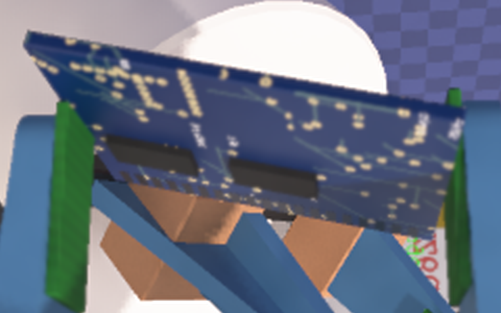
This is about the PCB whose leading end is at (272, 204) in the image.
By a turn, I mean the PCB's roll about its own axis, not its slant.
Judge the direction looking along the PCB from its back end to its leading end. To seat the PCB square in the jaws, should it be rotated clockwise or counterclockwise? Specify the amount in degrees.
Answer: 13° counterclockwise

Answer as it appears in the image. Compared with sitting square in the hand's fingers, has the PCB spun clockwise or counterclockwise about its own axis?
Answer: clockwise

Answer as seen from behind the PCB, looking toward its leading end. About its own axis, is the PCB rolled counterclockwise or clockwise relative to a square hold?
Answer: clockwise

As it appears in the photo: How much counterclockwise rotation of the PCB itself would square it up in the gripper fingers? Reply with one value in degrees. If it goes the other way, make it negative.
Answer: 13
